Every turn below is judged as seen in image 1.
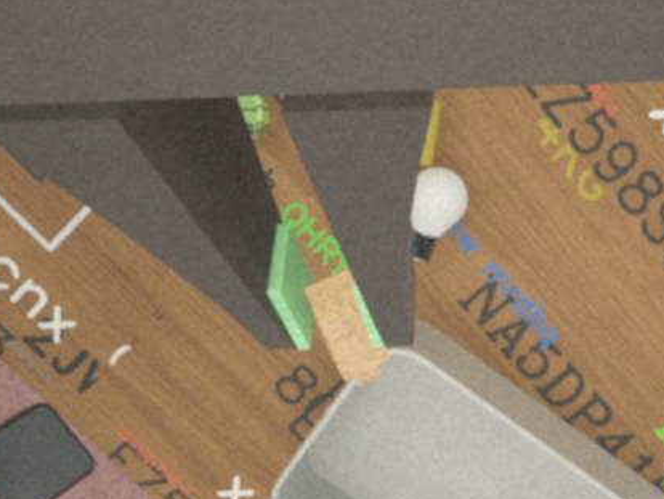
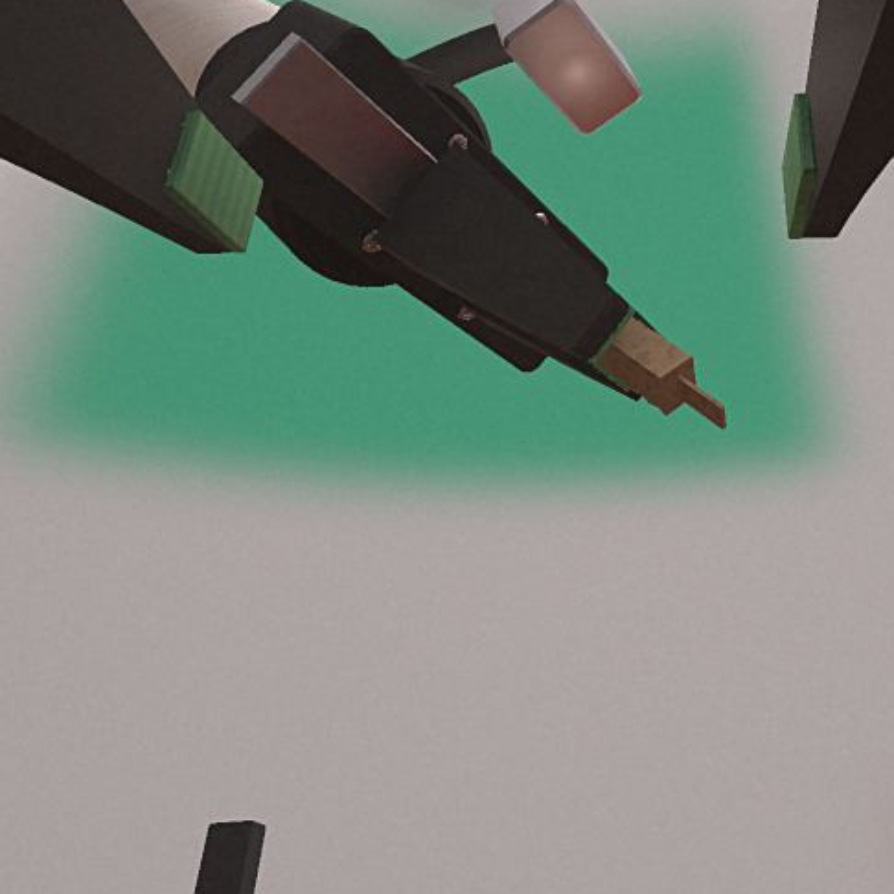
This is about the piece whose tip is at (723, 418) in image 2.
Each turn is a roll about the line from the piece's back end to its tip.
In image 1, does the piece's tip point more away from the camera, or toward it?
Away
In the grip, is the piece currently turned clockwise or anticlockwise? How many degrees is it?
Anticlockwise, 28°
